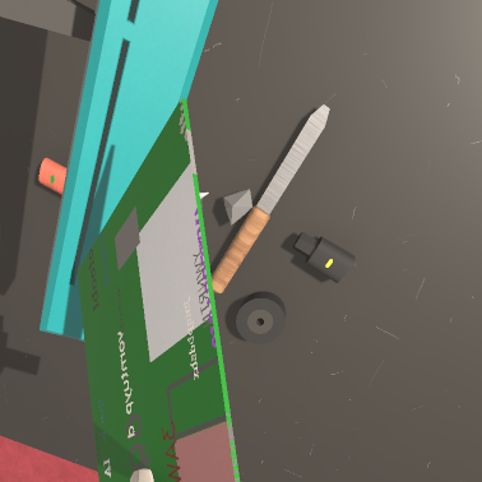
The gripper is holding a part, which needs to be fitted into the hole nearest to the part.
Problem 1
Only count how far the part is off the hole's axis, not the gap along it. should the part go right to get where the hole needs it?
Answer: no

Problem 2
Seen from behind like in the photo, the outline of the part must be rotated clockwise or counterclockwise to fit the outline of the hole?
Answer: counterclockwise

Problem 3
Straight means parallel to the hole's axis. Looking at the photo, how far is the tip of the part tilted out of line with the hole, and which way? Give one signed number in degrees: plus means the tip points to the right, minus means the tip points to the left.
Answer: -3°

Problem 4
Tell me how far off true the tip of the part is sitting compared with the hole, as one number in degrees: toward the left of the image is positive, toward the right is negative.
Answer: 3°

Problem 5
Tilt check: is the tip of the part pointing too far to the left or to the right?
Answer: left

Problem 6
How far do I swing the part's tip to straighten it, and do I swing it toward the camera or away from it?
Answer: 34°, away from the camera

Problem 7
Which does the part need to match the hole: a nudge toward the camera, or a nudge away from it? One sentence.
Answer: It needs a nudge away from the camera.
